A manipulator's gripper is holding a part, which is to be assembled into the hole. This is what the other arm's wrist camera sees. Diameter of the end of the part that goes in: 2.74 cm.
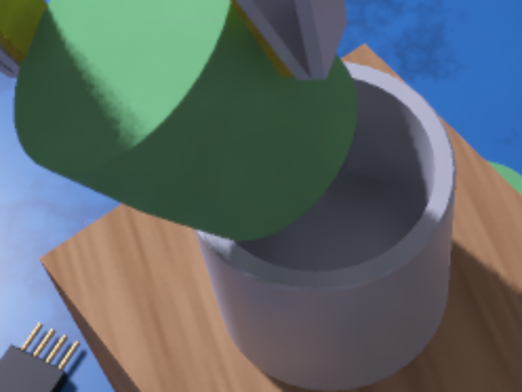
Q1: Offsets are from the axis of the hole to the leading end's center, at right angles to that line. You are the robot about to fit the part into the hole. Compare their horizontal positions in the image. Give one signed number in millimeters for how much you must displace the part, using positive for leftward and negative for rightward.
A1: -5.2 mm
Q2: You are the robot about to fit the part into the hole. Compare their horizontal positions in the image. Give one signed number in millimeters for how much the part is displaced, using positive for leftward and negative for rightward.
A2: +5.2 mm
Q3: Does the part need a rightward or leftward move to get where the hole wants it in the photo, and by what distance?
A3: Rightward, 5.2 mm
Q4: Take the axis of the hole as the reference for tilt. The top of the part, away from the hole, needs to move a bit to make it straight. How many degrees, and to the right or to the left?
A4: 33° to the right
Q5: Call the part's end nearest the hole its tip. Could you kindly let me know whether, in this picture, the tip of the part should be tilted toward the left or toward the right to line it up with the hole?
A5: The tip should be tilted toward the left.
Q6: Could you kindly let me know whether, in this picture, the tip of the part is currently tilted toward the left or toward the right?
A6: The tip is tilted toward the right.
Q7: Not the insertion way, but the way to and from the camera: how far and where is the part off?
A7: 3.7 mm too close to the camera
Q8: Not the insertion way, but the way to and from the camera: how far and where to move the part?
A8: 3.7 mm farther from the camera
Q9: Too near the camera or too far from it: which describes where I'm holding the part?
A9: Too near the camera.
